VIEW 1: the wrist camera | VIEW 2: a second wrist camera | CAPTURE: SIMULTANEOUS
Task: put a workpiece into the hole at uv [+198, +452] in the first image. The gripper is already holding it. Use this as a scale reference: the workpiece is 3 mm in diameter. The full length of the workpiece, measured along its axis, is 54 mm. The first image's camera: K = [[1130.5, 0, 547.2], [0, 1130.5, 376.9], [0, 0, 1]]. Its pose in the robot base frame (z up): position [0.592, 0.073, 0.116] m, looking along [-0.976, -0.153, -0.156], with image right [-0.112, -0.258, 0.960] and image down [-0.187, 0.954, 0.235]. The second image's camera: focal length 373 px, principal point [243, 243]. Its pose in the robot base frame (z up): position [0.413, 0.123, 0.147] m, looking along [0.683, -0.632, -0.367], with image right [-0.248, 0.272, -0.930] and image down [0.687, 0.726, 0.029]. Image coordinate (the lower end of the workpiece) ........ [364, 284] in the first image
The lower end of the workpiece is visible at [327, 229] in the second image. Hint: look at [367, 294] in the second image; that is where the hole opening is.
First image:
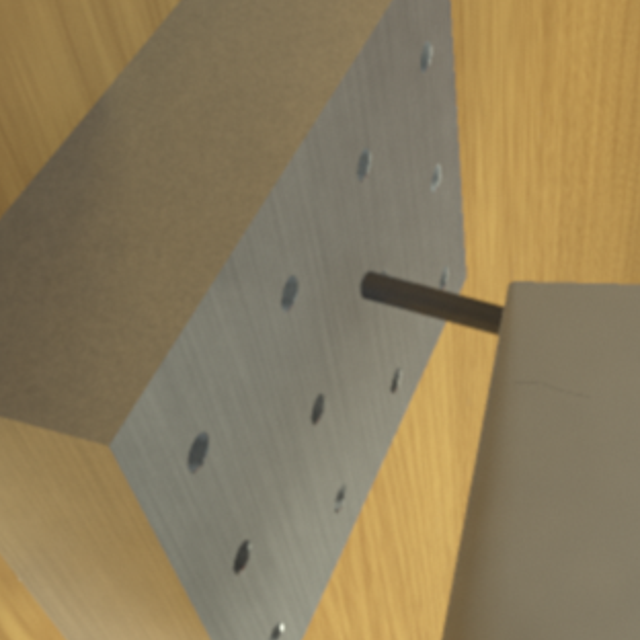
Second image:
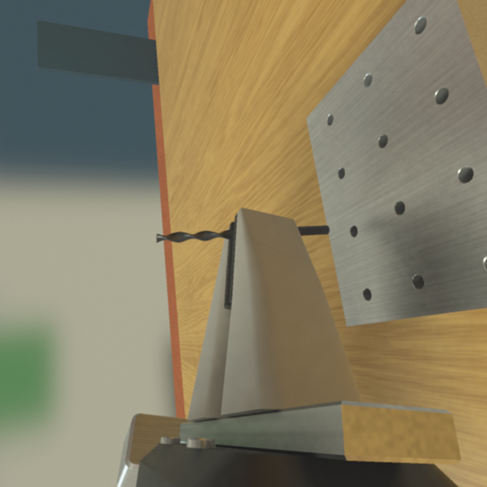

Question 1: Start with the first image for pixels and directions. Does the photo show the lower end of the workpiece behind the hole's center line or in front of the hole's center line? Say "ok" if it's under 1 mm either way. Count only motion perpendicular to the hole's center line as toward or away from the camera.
Behind

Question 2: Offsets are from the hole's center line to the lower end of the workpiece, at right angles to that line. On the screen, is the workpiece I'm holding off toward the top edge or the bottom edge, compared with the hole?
top

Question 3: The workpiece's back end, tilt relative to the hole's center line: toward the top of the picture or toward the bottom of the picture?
Down

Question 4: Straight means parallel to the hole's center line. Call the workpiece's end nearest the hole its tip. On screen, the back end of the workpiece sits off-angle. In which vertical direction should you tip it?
Up

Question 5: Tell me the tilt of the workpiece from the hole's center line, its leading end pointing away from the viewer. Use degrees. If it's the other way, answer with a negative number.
0
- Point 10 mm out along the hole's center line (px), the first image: [298, 479]
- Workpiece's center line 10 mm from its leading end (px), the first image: [457, 309]
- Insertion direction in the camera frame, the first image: [-0.96, -0.23, 0.16]
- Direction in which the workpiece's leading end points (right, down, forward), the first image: [-0.95, -0.26, 0.17]
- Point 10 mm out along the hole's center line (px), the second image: [340, 297]
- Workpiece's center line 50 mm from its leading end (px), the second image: [172, 237]
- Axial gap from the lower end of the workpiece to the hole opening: 8 mm
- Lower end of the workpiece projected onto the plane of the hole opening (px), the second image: [348, 229]
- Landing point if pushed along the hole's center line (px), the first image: [291, 266]
